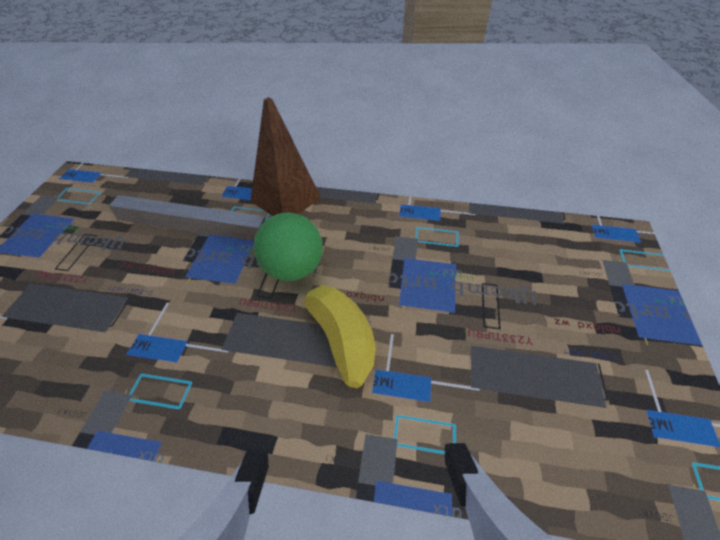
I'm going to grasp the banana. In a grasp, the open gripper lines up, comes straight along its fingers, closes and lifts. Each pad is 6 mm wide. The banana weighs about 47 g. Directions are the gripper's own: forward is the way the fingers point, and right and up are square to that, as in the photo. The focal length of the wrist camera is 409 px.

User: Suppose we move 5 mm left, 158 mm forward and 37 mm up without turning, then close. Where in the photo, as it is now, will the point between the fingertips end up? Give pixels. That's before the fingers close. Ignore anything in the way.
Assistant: [345, 284]

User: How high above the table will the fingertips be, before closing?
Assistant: 37 mm

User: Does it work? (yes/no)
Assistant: no

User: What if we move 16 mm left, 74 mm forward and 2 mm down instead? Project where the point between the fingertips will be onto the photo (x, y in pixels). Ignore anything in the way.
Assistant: [327, 380]

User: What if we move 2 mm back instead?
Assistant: [356, 459]

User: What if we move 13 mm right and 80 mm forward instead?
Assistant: [376, 371]

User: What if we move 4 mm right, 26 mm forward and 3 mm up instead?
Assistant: [365, 415]
